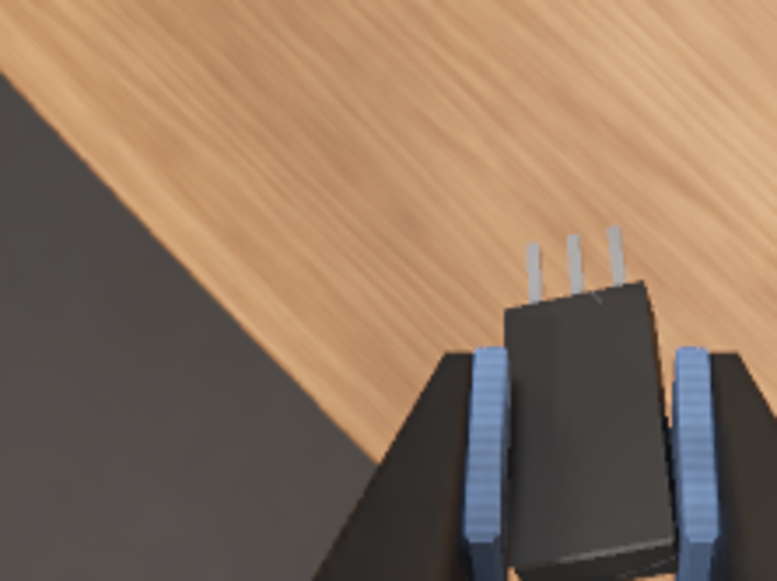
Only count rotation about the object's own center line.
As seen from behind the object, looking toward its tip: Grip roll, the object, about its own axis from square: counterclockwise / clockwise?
counterclockwise
